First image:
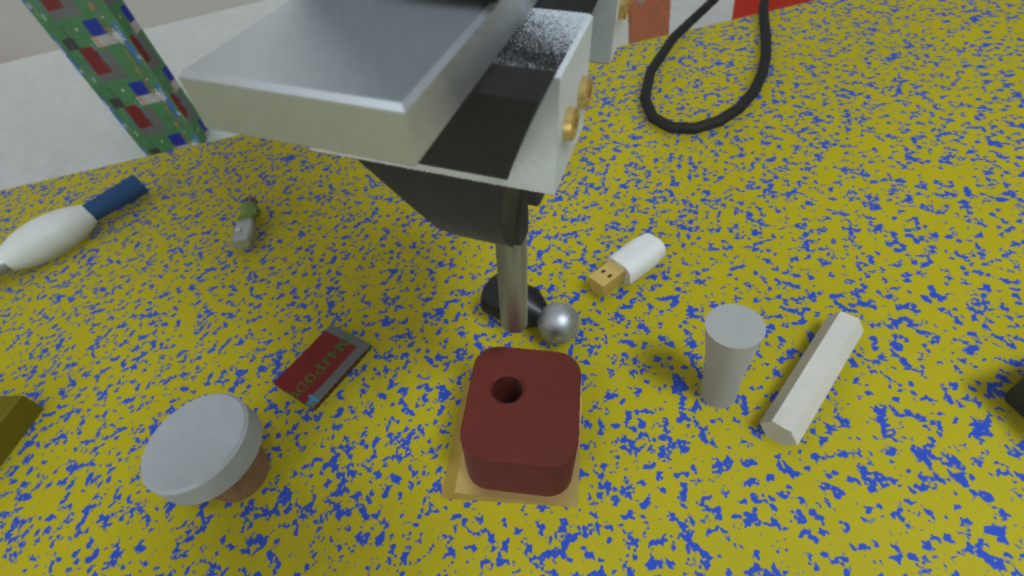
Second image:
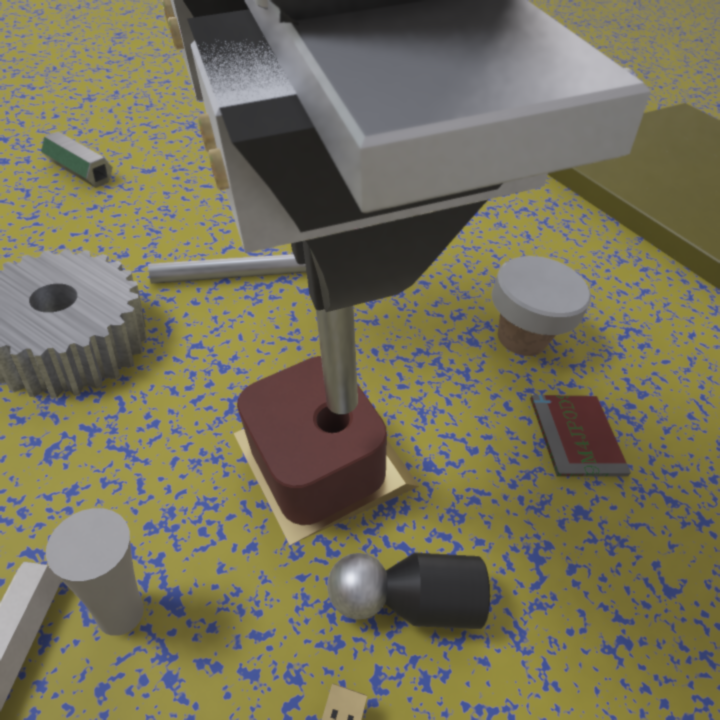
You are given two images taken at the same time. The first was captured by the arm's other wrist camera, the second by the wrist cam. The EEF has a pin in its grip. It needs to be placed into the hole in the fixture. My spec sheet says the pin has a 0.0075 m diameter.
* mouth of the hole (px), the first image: x=507, y=387
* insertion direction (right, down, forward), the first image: [0.02, 0.66, 0.75]
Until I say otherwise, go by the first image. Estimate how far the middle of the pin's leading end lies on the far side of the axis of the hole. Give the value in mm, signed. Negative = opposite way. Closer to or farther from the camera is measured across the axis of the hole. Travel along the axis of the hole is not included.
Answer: 9.1
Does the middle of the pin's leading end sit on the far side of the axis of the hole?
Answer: yes
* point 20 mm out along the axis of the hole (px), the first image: x=505, y=349
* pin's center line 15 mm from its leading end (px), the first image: x=512, y=287
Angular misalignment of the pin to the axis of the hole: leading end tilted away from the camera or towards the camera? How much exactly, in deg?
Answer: 1.0° away
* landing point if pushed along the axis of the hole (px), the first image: x=515, y=361
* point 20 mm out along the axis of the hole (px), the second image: x=328, y=371
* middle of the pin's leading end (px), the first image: x=514, y=322
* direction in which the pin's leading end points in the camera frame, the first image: [0.03, 0.65, 0.76]
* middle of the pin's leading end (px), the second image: x=342, y=401
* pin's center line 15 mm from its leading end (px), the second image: x=338, y=359
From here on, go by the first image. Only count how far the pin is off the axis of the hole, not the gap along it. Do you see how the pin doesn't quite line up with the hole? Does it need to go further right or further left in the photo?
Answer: It needs to go further left.
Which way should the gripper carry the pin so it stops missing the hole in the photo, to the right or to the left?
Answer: It should carry it to the left.
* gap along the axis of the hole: 19.7 mm
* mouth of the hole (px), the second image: x=332, y=417
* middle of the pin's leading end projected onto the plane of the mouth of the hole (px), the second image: x=345, y=445
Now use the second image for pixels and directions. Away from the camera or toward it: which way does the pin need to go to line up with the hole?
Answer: away
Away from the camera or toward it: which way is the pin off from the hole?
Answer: toward
